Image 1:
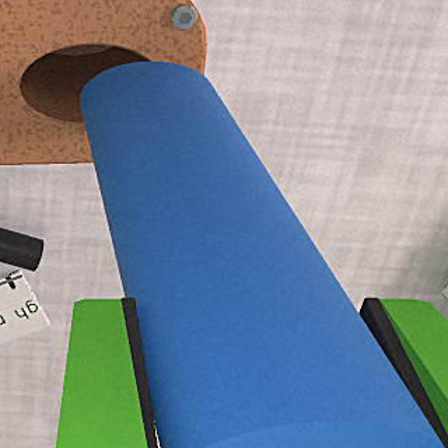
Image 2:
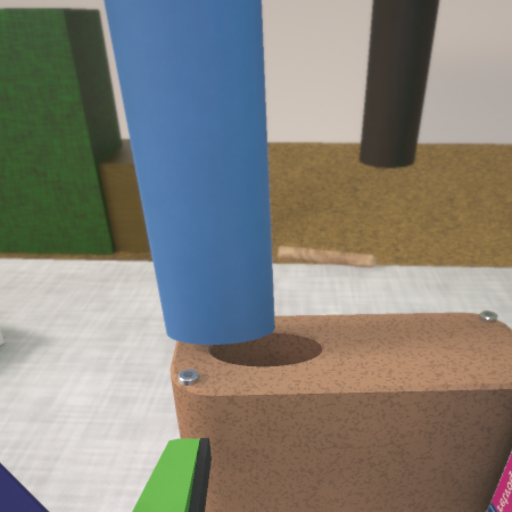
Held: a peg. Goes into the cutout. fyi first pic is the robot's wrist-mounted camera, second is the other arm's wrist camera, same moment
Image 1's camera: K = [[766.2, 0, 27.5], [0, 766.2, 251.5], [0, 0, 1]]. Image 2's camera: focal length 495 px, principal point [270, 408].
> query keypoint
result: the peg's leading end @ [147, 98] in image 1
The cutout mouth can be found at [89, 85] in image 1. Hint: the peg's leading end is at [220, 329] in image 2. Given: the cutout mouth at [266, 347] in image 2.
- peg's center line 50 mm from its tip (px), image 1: [199, 220]
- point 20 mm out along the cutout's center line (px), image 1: [95, 120]
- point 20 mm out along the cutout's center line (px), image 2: [265, 276]
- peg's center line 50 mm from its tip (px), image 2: [195, 106]
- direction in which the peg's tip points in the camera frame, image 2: [0.04, 0.80, 0.60]
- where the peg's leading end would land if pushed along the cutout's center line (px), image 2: [221, 345]
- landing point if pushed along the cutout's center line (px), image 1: [144, 90]
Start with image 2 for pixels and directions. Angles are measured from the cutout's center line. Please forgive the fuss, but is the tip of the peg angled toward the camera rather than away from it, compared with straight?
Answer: Yes
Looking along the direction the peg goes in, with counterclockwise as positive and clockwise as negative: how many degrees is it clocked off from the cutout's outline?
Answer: -1.7°
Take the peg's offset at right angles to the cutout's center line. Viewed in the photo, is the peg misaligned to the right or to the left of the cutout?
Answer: Left
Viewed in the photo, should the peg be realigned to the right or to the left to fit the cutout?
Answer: Right
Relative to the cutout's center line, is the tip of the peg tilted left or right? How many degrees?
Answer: right, 2.1°
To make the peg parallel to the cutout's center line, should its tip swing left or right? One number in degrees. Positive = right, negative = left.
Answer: -2.1
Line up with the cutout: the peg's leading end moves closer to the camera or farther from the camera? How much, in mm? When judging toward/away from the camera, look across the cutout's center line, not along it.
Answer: closer, 1.8 mm
